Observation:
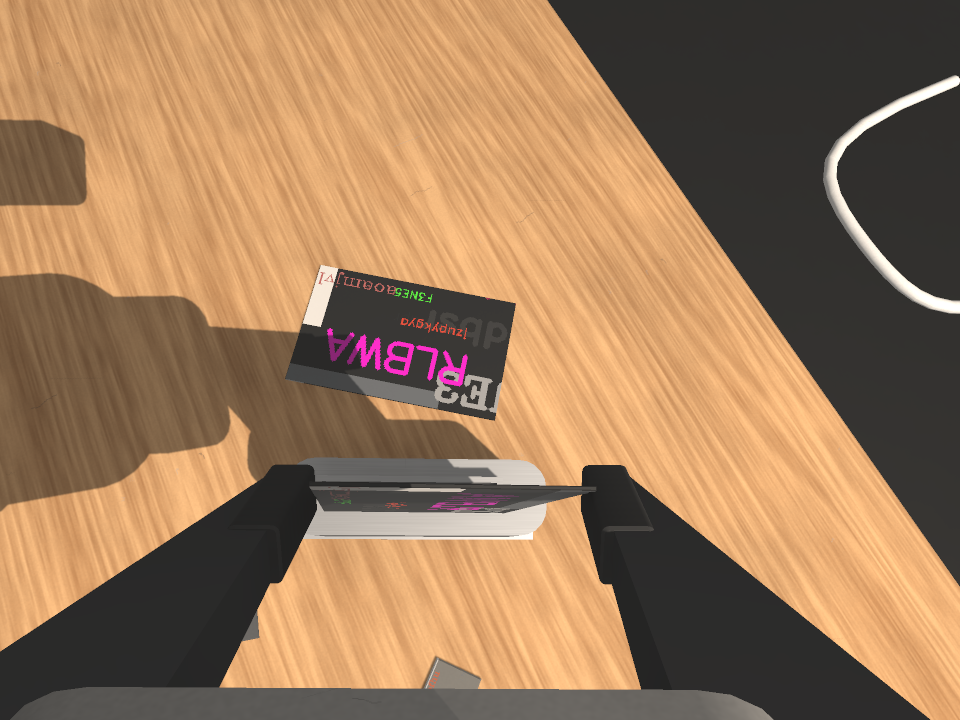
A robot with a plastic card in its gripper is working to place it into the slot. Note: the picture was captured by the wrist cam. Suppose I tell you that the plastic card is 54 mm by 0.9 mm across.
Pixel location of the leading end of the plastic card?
(416, 510)
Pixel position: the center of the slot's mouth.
(410, 485)
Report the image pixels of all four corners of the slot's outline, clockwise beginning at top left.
(322, 481), (496, 482), (496, 489), (322, 488)
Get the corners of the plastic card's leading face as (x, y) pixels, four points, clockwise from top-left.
(329, 508), (499, 510), (499, 513), (328, 511)
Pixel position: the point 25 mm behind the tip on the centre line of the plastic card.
(424, 505)
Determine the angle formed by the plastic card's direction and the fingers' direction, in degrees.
32
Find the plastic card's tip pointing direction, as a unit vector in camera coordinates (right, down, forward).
[-0.18, 0.25, 0.95]
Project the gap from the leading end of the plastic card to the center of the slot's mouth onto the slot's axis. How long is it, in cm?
Can't tell exactly when looking along the axis: about 0.00 to 2.40 cm. A side view would help.
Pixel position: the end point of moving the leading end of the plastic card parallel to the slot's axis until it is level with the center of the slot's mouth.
(416, 512)
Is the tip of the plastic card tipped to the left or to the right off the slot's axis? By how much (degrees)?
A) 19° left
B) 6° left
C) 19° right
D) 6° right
B
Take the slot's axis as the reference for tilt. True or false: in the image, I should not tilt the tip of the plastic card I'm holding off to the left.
True
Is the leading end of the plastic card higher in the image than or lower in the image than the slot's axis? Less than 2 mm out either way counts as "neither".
lower
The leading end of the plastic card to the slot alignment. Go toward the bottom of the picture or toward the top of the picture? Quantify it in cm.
0.84 cm up
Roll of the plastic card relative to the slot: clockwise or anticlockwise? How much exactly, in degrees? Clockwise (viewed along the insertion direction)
0°
